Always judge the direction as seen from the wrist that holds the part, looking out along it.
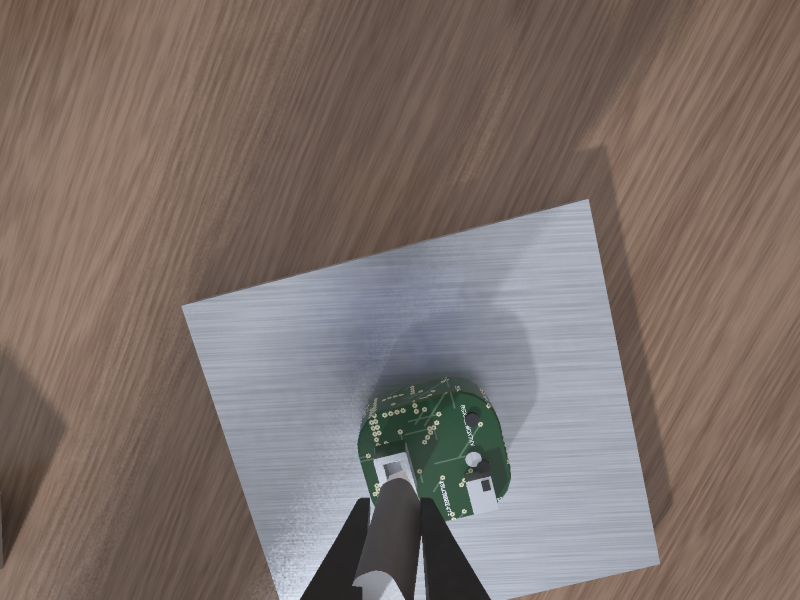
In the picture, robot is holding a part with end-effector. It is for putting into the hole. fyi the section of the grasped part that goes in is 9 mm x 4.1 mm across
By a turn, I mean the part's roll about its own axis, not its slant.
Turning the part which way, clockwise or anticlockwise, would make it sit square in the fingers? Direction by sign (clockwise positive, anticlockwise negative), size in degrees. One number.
27.5
